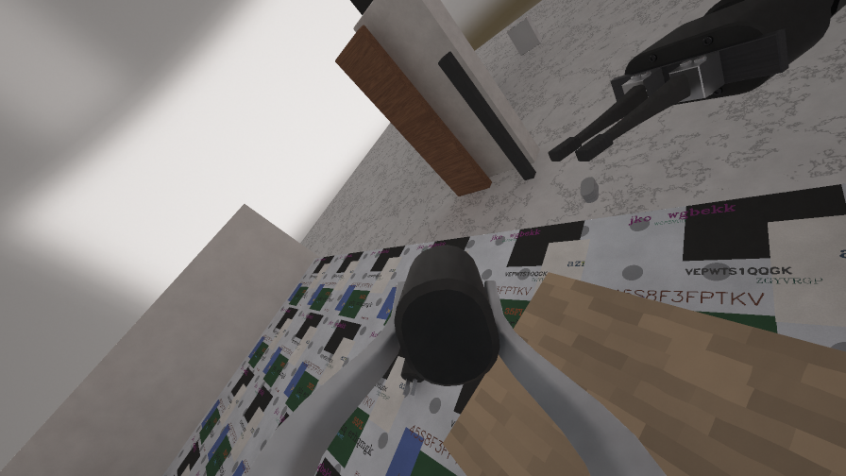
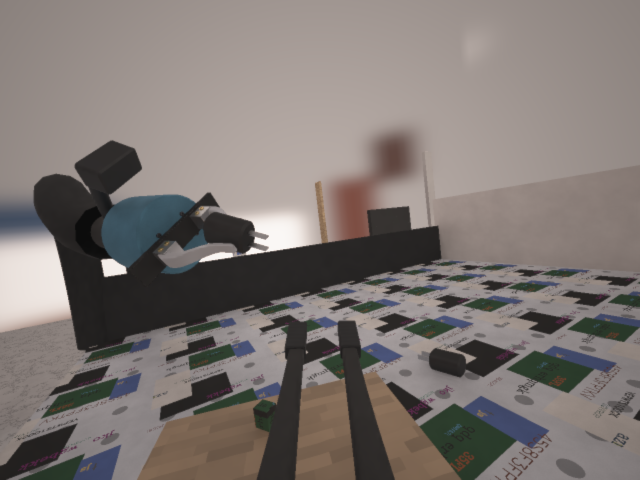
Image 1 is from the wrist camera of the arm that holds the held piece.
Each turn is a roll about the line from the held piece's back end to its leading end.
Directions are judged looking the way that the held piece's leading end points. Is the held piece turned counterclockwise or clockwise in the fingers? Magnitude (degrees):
Counterclockwise, 15°
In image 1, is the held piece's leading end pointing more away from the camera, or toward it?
Away
